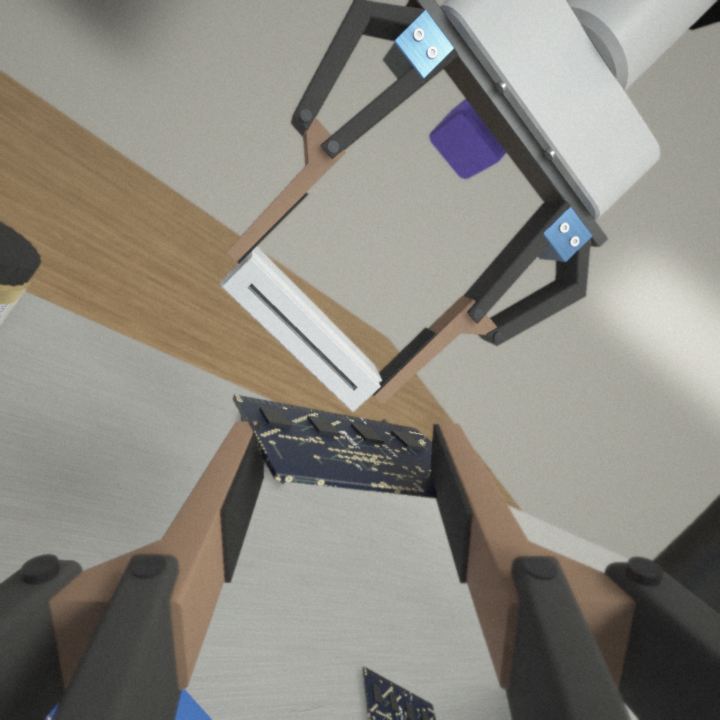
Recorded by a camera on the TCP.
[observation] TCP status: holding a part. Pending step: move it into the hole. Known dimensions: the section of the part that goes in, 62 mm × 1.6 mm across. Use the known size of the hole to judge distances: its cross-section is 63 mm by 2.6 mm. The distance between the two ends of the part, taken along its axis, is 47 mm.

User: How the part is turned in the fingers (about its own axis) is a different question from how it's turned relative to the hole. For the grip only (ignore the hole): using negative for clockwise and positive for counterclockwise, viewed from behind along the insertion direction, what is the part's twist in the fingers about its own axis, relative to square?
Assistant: -19°
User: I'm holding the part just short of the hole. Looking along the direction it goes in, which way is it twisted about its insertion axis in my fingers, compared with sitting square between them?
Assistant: Clockwise
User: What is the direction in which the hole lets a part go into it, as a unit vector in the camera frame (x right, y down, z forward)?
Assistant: [-0.12, -0.29, 0.95]
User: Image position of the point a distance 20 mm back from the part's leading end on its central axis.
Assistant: (356, 442)
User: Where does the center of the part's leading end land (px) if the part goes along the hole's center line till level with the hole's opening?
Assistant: (321, 355)
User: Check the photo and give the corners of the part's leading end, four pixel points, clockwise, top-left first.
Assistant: (237, 394), (412, 427), (410, 431), (235, 399)
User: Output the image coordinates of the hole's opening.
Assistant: (304, 339)
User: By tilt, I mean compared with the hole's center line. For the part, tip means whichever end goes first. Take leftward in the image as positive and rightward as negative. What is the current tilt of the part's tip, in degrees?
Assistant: 16°
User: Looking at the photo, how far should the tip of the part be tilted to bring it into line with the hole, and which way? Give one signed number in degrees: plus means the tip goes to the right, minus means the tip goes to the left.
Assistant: 16°
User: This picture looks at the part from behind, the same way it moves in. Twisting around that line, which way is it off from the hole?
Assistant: Counterclockwise.
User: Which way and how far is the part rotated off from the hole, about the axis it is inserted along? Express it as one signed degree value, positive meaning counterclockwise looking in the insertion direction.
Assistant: +27°
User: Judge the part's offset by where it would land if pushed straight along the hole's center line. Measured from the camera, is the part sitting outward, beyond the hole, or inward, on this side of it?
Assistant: Outward
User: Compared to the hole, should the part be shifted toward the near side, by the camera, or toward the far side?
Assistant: Toward the near side, 7.8 mm.
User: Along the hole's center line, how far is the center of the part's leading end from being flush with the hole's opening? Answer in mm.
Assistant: Can't tell exactly from nearly end-on: about 45 to 68 mm. A side view would help.
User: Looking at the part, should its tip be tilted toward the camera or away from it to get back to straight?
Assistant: away
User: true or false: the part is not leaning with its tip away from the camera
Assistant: true
